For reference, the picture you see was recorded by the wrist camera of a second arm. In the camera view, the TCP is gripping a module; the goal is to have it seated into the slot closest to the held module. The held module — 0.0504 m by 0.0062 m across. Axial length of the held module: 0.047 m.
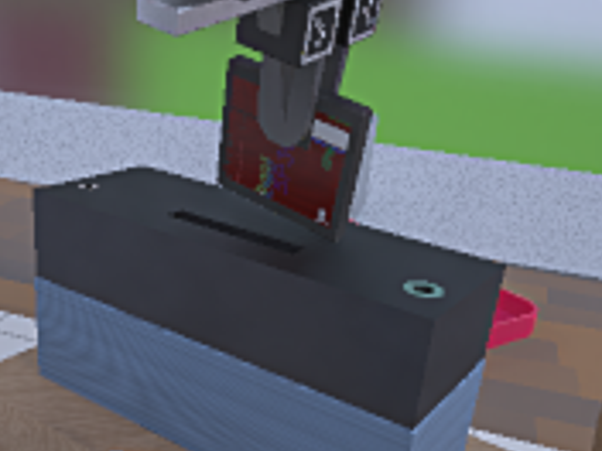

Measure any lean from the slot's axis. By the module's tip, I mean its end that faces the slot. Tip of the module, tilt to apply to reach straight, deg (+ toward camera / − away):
15°
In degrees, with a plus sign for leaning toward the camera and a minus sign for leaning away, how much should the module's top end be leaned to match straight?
-15°
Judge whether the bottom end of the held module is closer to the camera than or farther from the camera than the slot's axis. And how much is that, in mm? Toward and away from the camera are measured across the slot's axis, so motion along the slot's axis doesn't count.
Unclear from this view: somewhere between 2 mm closer and 13 mm farther. I'd look again from closer, or from another side.
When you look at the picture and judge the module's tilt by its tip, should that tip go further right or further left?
The tip should go further right.
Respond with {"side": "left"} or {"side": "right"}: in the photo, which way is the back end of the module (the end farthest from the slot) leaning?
{"side": "right"}
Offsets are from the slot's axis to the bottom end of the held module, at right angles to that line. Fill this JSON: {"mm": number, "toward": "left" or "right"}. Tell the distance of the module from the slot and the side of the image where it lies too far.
{"mm": 14, "toward": "right"}
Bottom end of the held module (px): (277, 210)
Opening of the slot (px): (233, 230)
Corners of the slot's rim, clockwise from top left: (165, 214), (181, 210), (306, 248), (292, 254)
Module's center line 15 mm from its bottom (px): (284, 172)
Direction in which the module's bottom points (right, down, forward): [-0.12, 0.76, 0.64]
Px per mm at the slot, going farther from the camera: 1.0
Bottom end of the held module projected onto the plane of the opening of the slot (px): (276, 226)
